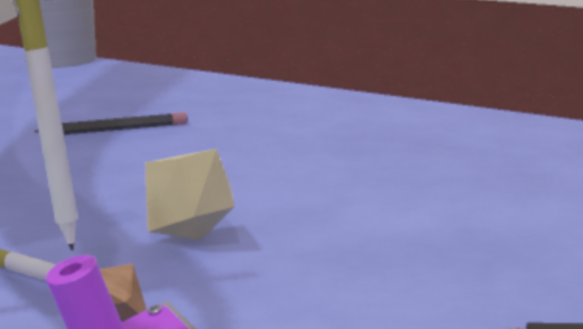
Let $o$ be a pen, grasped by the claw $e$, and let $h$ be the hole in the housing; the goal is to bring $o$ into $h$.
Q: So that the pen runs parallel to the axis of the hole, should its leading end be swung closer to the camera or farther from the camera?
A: Farther

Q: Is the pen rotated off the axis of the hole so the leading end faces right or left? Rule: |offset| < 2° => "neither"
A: Left

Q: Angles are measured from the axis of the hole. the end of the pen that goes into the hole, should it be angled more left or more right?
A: right

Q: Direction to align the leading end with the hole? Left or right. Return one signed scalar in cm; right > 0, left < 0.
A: -0.35
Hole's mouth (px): (70, 268)
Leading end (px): (72, 250)
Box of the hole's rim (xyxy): [59, 262, 81, 275]
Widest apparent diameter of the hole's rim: 24 px
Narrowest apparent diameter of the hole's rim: 10 px
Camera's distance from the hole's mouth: 54.5 cm
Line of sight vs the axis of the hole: 66°

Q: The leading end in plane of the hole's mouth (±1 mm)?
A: No
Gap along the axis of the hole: 0.74 cm
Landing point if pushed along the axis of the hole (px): (79, 266)
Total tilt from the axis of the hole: 15°
